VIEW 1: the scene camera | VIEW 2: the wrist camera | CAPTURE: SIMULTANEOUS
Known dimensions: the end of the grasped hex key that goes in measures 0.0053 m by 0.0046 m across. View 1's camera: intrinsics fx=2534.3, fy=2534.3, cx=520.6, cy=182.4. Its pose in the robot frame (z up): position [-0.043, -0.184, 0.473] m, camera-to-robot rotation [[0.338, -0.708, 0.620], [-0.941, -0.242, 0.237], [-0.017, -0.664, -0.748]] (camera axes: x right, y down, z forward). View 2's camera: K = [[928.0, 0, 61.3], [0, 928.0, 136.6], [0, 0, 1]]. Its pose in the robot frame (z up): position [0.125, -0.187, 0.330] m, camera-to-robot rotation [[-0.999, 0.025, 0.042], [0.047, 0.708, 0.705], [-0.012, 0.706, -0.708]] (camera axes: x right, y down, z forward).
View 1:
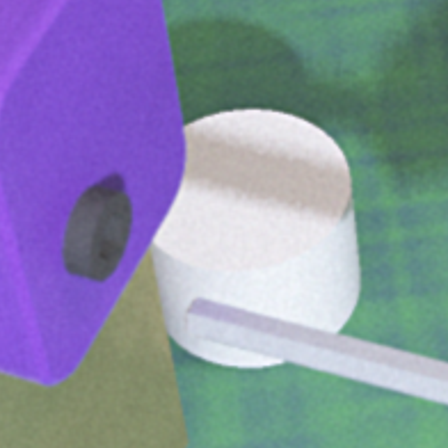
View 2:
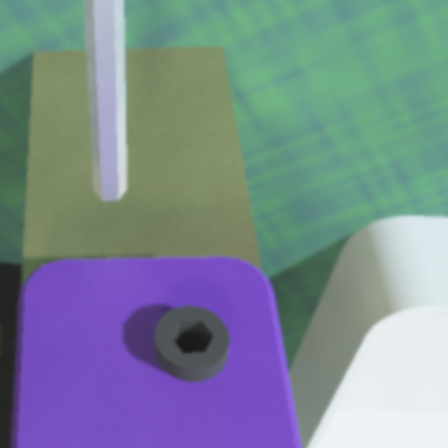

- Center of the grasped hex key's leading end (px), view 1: (192, 315)
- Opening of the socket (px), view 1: (111, 237)
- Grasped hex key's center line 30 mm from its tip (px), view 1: (421, 377)
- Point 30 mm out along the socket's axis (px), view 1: (359, 305)
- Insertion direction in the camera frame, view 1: [-0.94, -0.24, 0.24]
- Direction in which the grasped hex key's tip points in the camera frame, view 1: [-0.94, -0.23, 0.23]
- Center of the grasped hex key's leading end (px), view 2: (110, 190)
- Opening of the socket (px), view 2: (192, 336)
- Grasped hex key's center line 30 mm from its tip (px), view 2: (105, 45)
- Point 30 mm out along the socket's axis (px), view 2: (205, 194)
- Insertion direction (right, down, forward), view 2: [0.05, 0.71, 0.70]
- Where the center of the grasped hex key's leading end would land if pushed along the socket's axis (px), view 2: (110, 197)
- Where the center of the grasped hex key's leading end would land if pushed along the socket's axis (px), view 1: (179, 312)
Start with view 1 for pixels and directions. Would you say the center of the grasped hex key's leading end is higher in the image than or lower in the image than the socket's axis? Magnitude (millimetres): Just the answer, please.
Lower, 6.3 mm
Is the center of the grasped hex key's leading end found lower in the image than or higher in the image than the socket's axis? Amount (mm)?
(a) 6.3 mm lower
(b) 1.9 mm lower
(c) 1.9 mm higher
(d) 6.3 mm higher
a
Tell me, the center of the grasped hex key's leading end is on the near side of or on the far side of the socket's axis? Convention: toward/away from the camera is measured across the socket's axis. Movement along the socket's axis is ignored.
Far side
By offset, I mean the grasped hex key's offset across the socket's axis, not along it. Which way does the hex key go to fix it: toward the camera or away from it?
Toward the camera, 27.7 mm.
